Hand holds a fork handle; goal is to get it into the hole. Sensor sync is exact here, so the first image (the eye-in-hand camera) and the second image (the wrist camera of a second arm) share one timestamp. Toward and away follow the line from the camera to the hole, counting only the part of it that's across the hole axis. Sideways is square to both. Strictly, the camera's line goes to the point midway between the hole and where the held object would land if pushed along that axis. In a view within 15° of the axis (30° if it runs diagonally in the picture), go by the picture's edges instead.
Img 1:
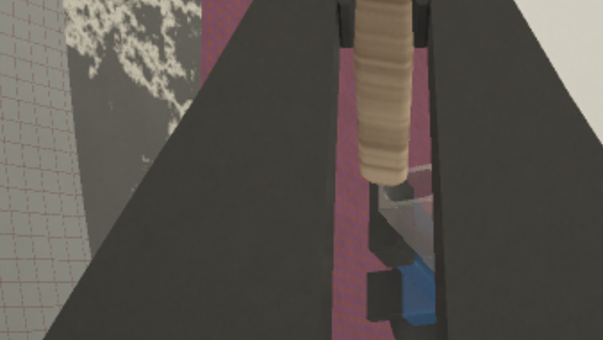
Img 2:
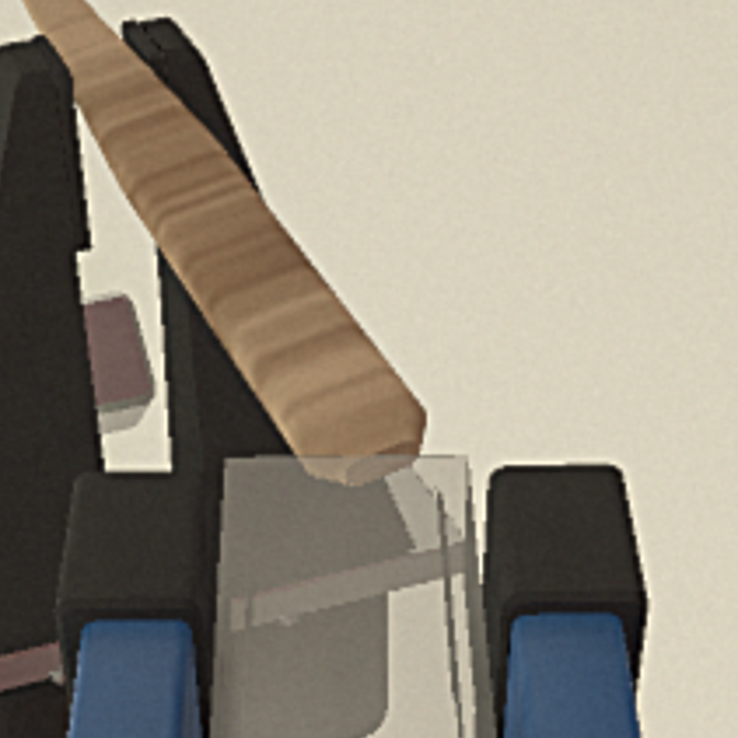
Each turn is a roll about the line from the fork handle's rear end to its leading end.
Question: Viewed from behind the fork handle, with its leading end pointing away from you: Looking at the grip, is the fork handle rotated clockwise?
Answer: Yes

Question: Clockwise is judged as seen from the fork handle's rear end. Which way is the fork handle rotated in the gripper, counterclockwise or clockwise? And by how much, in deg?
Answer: 10.3° clockwise
